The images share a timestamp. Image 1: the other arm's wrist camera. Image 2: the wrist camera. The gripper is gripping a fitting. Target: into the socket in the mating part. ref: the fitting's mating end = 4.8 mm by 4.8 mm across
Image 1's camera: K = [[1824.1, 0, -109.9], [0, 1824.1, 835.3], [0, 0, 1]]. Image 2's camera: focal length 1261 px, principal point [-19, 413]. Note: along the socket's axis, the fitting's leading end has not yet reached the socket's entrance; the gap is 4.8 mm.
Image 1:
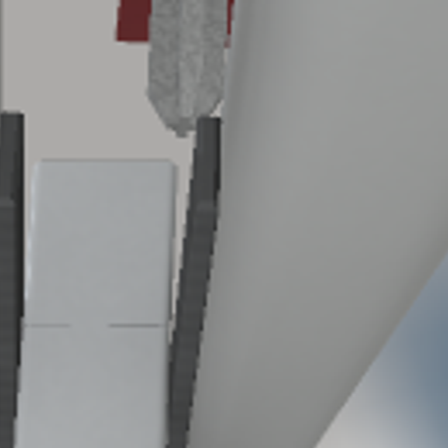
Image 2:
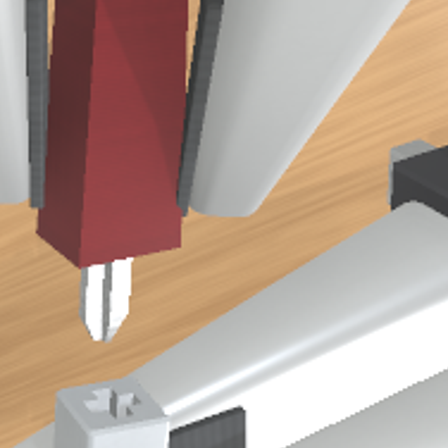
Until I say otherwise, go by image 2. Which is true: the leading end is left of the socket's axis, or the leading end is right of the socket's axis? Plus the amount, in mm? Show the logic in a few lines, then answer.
Leading end at [102, 337], socket at [112, 402]
Gap along the axis ≈ 4.8 mm
Pushed straight in, it lands at [99, 378]
Its miss has a component of 15.1 px left
Scale that way ≈ 9.93 px/mm
Offset = 15.1 / 9.93 = 1.5 mm
Answer: Left, 1.5 mm

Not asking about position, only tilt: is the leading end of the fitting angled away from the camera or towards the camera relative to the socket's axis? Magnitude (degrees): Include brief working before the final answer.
If it were straight, the fitting would be seen about 62° from end-on
It's seen about 61° from end-on
Its rear end leans 62 - 61 = 1° towards the camera, so its leading end points away from the camera
Answer: Away, 1°

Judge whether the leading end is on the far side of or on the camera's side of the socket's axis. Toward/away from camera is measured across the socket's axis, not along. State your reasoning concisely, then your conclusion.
Image 2: leading end at [102, 337], socket at [112, 402]
Image 1: leading end at [184, 127], socket at [104, 199]
Let g be the gap along the axis, d the offset away from image 2's camera, and s the offset to the right in image 2
s ≈ -1.5 mm
In image 2 it looks 6.5 mm out along the axis: 0.85 g + 0.52 d = 6.5
In image 1 it looks 4.8 mm across the axis (right is positive): 0.88 d - 0.47 s = 4.8
Solving: g = 4.8 mm, d = 4.7 mm
Answer: Far side

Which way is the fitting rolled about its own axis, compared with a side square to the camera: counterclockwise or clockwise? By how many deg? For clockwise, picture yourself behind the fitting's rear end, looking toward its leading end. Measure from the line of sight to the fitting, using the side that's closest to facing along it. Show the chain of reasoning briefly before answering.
Across its leading end, its midline runs from [93, 339] to [111, 335]
Square to the camera, that would run from [91, 336] to [112, 338]
So it's rolled about 31° counterclockwise
Answer: Counterclockwise, 31°

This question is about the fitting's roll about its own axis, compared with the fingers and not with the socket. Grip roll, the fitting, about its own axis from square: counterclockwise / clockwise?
Counterclockwise

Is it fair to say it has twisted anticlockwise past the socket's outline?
Yes

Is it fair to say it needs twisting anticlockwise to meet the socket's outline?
No

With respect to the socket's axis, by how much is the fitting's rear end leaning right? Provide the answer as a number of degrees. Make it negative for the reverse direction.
-1
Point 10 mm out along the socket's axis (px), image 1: [111, 64]
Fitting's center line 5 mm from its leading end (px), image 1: [186, 61]
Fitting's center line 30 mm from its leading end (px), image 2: [119, 38]
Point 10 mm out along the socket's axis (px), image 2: [119, 313]
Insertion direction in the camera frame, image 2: [-0.01, 0.85, 0.53]
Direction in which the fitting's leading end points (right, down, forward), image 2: [0.00, 0.85, 0.53]
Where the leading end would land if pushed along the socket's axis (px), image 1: [181, 192]

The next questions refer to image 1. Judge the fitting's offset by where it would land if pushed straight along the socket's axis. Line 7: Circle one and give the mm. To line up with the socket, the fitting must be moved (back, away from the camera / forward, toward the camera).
Back, away from the camera, 0.7 mm

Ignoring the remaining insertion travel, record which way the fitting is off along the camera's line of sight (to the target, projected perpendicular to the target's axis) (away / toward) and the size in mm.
Toward, 0.7 mm
